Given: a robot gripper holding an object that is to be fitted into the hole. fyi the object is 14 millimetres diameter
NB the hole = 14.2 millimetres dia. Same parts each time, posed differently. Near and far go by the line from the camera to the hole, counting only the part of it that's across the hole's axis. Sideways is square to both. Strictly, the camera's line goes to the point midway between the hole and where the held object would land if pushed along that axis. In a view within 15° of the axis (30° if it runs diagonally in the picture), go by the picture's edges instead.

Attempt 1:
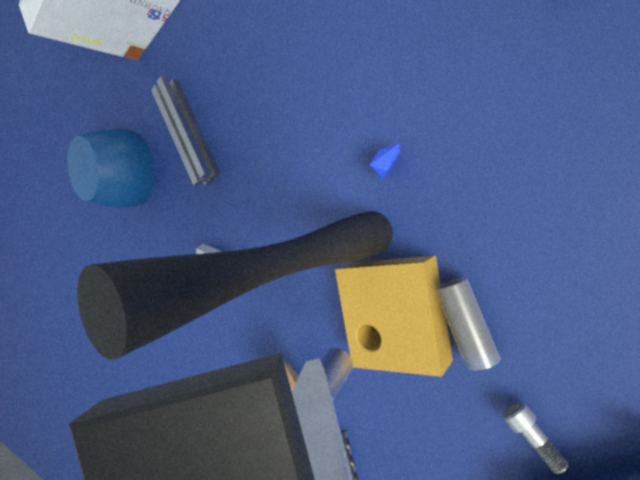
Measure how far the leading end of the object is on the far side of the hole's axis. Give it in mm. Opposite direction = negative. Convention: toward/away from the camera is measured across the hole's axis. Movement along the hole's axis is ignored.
1.7
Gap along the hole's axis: 26.9 mm

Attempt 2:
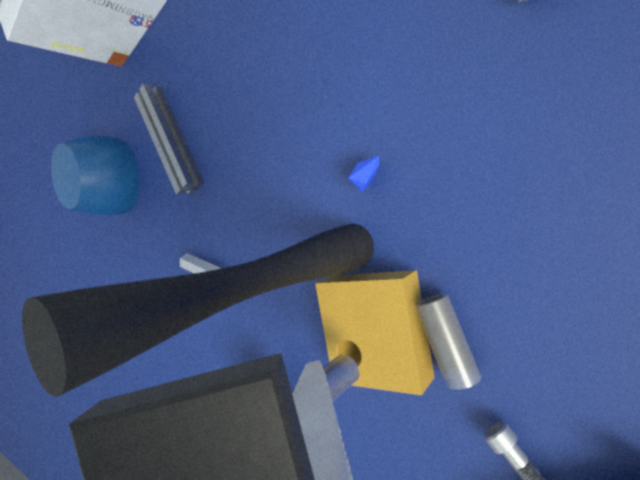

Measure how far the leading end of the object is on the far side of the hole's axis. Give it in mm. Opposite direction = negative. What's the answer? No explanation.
-8.4

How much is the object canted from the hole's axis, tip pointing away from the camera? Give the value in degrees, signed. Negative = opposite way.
-12.0
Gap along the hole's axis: 16.8 mm

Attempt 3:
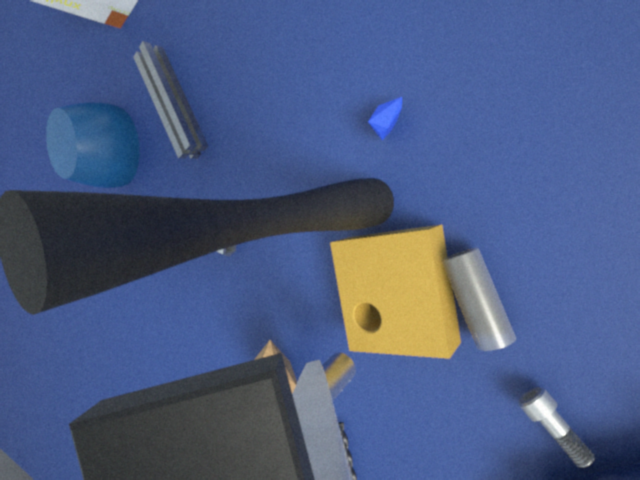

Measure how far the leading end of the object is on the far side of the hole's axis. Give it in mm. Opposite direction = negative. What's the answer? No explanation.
19.9
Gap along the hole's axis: 11.0 mm

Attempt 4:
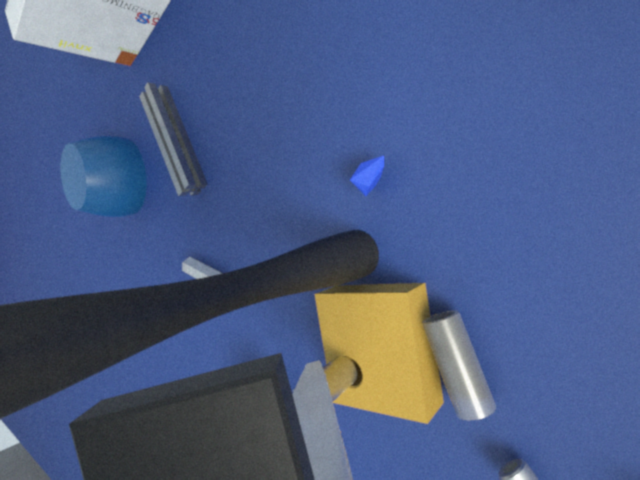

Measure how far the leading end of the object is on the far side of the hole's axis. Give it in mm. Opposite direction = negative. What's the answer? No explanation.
0.6

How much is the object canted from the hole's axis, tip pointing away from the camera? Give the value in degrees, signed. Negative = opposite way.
2.2
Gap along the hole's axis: 1.5 mm
